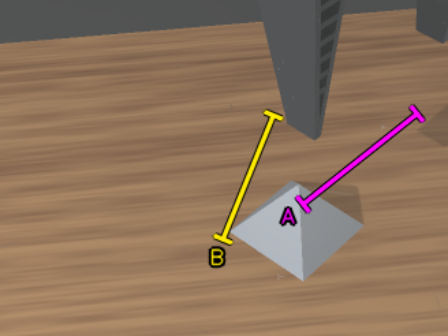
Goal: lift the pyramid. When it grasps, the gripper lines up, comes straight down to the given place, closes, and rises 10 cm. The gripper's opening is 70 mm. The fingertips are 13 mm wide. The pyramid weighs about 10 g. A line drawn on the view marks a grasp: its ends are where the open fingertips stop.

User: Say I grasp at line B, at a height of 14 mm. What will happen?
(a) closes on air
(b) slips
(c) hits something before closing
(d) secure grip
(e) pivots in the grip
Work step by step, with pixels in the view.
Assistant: Open fingertips: (223, 239) and (273, 115)
Way in: clear.
Between the pads: nothing. They close 5 mm short of it.
Answer: a
